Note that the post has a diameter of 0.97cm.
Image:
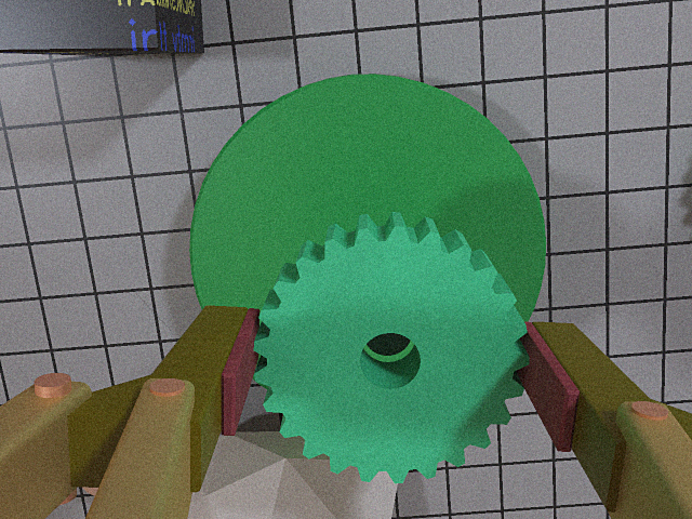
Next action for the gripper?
It's lined up and straight, so guide it straight on.
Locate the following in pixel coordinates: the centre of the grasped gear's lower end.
[388, 336]
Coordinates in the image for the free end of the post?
[387, 333]
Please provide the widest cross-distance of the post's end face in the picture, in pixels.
49
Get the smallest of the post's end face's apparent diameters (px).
45
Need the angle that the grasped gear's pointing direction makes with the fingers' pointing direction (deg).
1.1
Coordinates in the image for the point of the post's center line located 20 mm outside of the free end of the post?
[392, 374]
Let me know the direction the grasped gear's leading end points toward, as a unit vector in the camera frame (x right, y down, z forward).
[0.02, -0.26, 0.97]
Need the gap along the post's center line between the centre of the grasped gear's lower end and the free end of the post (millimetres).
2.2
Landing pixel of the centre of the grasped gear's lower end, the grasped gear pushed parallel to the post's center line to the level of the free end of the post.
[387, 332]
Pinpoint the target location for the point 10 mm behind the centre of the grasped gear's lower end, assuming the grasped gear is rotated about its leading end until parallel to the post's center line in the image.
[390, 356]
